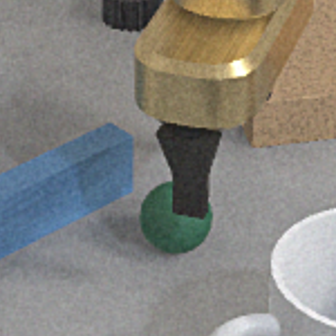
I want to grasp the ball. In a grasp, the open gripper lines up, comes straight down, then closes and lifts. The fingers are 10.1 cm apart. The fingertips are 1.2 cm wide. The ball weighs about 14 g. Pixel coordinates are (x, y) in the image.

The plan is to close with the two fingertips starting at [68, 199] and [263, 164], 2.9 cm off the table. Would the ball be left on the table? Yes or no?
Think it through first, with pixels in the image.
Way in: clear.
The fingers overlap it by 0.4 cm from their tips.
They meet a corner or a slope.
That's too steep for friction to hold.
Answer: Yes
